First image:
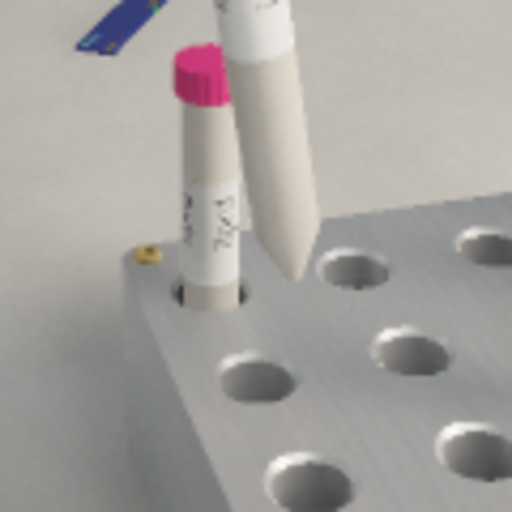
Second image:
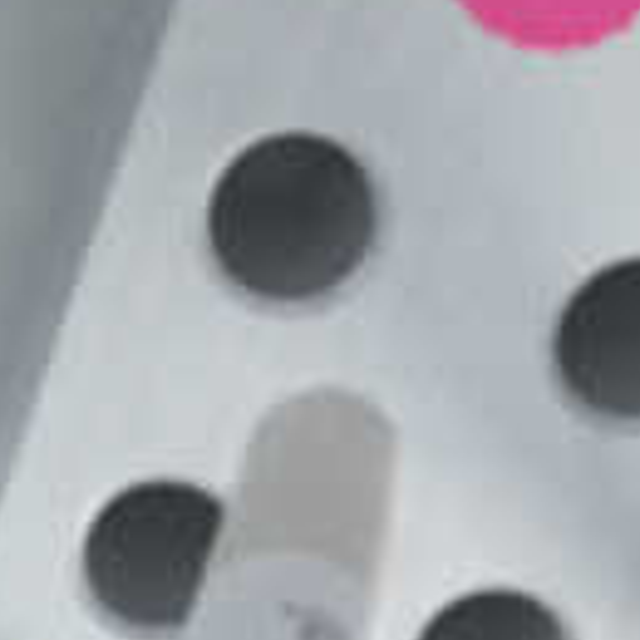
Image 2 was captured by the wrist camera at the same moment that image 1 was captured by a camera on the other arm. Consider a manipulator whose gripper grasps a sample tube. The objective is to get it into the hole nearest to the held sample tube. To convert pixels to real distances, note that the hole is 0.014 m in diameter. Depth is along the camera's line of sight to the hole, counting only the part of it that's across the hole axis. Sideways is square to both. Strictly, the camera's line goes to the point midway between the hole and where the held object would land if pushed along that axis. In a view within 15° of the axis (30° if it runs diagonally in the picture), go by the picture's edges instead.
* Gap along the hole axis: 26.2 mm
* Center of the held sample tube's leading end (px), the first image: (293, 276)
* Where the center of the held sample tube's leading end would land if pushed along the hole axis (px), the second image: (301, 325)
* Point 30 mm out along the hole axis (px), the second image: (329, 324)
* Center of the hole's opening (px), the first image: (256, 377)
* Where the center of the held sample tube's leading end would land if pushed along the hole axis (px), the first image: (289, 398)
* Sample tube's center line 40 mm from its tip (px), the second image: (291, 611)
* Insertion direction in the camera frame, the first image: [0.00, 0.87, 0.50]
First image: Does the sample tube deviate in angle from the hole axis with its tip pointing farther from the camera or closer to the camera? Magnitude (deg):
Farther, 4°
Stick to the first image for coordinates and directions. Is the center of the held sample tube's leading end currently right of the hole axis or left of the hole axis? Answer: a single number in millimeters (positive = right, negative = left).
6.2
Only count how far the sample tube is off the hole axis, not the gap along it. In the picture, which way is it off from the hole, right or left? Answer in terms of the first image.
right
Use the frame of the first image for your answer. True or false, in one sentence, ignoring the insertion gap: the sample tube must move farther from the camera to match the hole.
True, it must move farther from the camera.
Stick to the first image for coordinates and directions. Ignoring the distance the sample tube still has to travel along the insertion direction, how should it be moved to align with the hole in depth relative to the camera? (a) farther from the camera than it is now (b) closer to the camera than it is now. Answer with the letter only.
a
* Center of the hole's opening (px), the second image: (293, 220)
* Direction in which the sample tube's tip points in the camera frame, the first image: [0.15, 0.82, 0.55]
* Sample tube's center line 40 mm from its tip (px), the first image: (262, 73)
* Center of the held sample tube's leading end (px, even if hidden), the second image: (334, 425)
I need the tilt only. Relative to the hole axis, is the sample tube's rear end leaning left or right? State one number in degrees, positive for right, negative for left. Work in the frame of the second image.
-8
